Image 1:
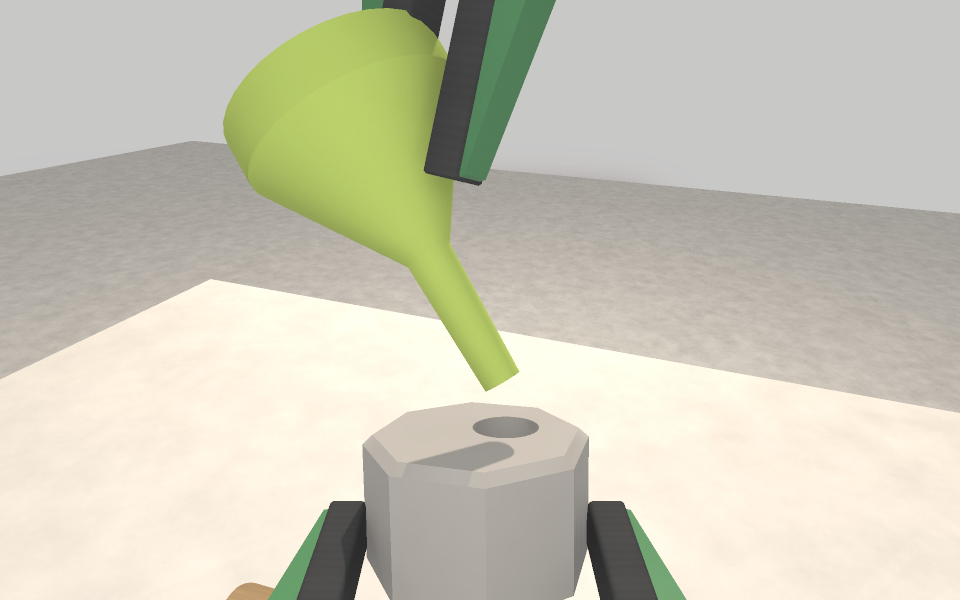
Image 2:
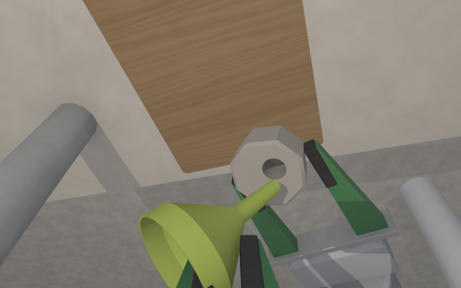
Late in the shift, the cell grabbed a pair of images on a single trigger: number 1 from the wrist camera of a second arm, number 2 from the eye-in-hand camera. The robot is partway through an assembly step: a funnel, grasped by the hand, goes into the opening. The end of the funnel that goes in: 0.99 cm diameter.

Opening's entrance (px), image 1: [505, 426]
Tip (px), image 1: [502, 381]
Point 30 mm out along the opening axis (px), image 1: [504, 284]
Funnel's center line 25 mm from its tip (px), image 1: [440, 274]
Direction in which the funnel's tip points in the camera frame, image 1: [0.50, 0.86, -0.08]
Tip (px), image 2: [274, 186]
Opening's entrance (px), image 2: [274, 169]
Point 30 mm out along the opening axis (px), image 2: [267, 198]
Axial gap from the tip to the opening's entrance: 11 mm
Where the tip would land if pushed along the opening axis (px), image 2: [276, 176]
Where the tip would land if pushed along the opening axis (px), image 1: [503, 434]
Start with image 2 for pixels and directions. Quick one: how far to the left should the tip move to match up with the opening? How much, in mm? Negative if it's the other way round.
2
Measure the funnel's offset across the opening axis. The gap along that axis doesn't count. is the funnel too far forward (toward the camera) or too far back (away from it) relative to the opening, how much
too far back, 4 mm
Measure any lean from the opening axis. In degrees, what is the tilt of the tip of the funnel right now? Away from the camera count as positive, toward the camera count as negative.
-11.1°
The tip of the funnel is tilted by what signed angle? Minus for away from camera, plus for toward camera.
+11.1°
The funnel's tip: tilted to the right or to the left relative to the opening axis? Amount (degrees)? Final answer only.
Right, 29.6°
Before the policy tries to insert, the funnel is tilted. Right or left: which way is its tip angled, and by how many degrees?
Right, 29.6 degrees
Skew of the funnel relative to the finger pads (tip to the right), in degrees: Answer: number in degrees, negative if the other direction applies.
44.9
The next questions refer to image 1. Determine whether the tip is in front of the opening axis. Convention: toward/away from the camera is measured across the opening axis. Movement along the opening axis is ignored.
Yes
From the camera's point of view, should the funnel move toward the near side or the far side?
Toward the far side.
